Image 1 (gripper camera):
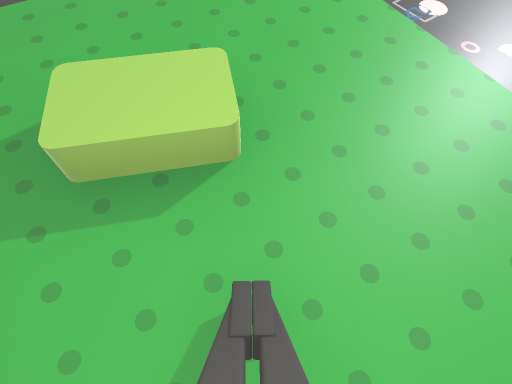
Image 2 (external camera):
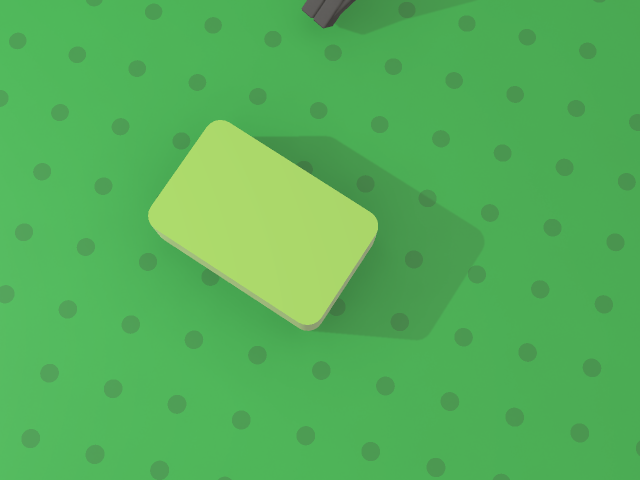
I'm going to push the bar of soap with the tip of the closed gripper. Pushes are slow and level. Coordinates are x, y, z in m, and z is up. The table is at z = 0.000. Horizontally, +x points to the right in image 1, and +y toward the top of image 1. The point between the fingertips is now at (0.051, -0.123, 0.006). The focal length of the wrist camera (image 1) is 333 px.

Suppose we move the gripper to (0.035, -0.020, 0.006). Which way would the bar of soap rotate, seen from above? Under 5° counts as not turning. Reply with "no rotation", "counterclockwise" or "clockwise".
counterclockwise

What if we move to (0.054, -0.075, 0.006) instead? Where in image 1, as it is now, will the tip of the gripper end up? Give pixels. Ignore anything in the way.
(259, 179)

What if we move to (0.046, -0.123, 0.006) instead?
(239, 291)
